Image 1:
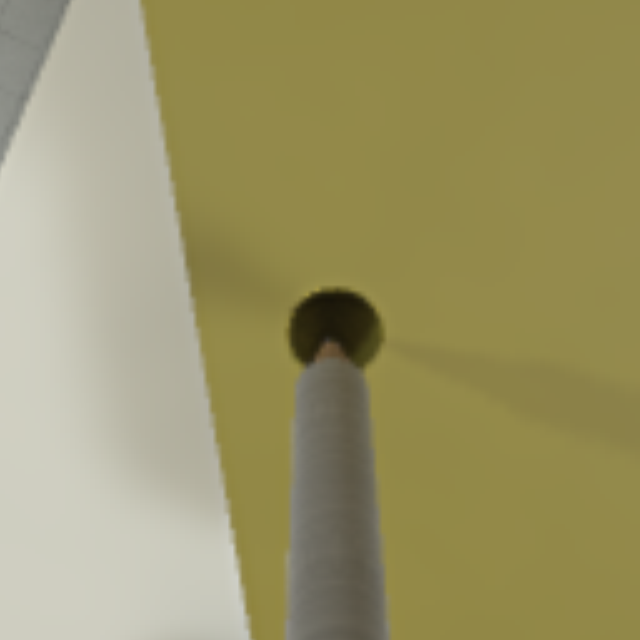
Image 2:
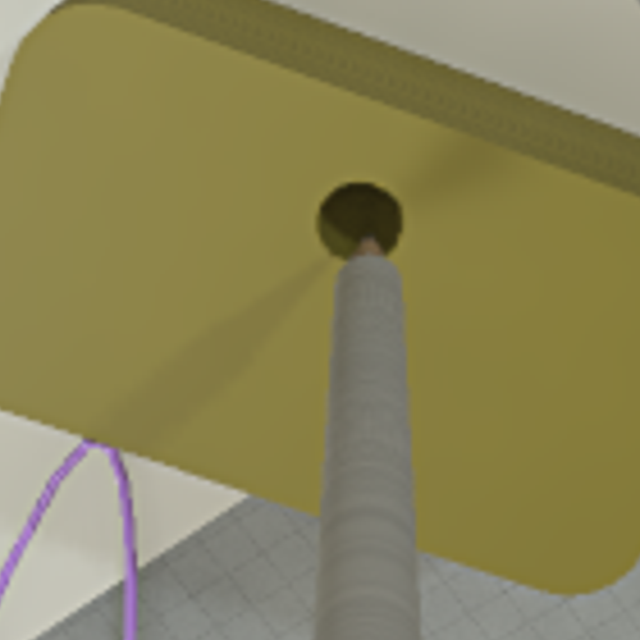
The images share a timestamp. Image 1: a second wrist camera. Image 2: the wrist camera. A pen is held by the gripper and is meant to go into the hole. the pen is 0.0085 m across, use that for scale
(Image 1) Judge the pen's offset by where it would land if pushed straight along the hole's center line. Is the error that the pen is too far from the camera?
No
